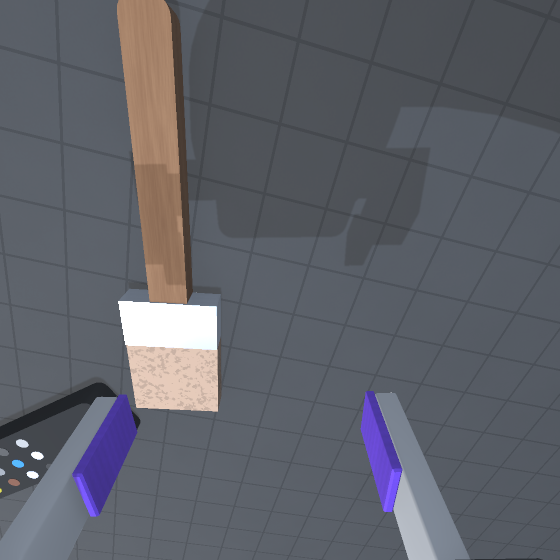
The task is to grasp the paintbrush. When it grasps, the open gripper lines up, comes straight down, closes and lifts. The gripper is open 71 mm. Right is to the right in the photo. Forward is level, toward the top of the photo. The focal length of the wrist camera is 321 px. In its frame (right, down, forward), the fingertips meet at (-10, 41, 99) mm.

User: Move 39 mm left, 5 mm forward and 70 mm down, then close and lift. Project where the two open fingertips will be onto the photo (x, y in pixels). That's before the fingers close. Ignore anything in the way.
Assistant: (110, 293) and (252, 292)

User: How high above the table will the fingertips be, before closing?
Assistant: 7 mm

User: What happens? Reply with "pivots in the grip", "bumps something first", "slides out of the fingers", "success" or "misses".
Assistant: success

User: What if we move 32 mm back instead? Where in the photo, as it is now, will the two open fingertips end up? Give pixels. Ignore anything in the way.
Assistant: (150, 479) and (352, 476)

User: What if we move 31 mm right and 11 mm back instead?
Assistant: (236, 438) and (455, 434)

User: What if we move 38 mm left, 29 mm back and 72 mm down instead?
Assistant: (127, 347) and (256, 345)

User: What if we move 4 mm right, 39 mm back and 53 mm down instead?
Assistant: (198, 384) and (337, 382)
